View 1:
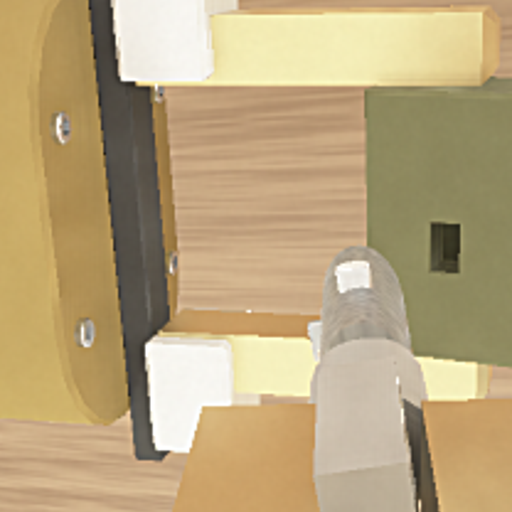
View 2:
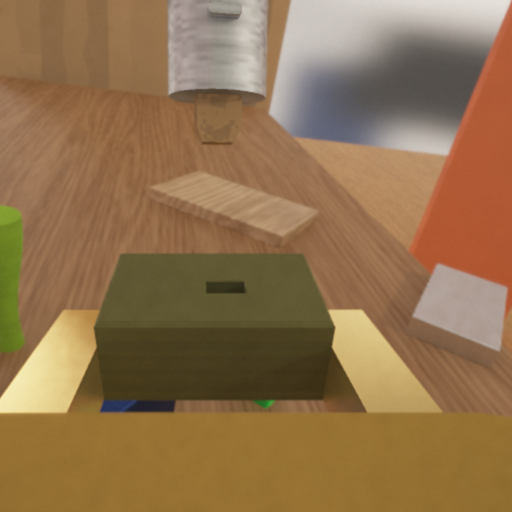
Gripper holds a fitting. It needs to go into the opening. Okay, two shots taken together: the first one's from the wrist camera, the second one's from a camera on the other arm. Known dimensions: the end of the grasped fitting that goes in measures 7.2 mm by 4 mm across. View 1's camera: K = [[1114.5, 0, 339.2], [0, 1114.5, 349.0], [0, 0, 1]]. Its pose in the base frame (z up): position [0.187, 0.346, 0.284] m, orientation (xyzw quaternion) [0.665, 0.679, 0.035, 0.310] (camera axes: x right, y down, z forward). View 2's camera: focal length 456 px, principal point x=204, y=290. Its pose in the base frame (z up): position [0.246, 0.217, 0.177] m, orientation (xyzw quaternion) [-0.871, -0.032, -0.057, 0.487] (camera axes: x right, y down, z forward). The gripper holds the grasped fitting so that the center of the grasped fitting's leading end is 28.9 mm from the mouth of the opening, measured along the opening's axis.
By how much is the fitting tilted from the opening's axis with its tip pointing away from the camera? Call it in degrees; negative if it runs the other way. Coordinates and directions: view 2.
-21
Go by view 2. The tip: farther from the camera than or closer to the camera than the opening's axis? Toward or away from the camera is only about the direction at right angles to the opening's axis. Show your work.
View 2: tip at x=217, y=143, opening at x=225, y=286
View 1: tip at x=362, y=287, opening at x=444, y=248
Let g be the gap along the axis, d the offset away from view 2's camera, and s the offset to the right in view 2
s ≈ -2.1 mm
In view 2 it looks 23.5 mm out along the axis: 0.87 g + 0.5 d + 0.01 s = 23.5
In view 1 it looks 11.6 mm out along the axis: 0.38 g - 0.62 d + 0.68 s = 11.6
Solving: g = 28.9 mm, d = -3.3 mm
Final answer: Closer
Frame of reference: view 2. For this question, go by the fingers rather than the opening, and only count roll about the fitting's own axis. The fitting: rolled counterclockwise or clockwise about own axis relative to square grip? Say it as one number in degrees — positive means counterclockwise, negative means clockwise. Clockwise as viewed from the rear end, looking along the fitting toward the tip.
8
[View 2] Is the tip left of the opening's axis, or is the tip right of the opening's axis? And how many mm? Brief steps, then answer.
Tip at x=217, y=143, opening at x=225, y=286
Gap along the axis ≈ 28.9 mm
Pushed straight in, it lands at x=215, y=294
Its miss has a component of 10.3 px left
Scale that way ≈ 5.0 px/mm
Offset = 10.3 / 5.0 = 2.1 mm
Final answer: 2.1 mm left
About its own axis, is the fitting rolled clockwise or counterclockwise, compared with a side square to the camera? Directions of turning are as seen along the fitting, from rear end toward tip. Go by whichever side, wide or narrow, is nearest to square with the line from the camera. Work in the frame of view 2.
Counterclockwise
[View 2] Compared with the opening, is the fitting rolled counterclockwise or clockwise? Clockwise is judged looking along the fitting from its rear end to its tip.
Counterclockwise
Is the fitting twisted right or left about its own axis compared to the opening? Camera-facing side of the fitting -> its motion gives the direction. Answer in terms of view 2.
Right
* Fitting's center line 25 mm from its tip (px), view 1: x=366, y=354
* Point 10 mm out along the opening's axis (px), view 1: x=425, y=266
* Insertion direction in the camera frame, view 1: [0.36, -0.34, 0.87]
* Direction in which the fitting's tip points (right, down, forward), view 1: [0.00, -0.36, 0.93]
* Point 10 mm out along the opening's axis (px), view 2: x=226, y=241
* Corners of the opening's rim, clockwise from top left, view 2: x=205, y=280, x=244, y=280, x=246, y=292, x=205, y=292
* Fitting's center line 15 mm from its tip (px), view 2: x=217, y=45
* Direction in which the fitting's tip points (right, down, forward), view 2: [0.00, 0.99, 0.16]
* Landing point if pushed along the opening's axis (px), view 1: x=426, y=233
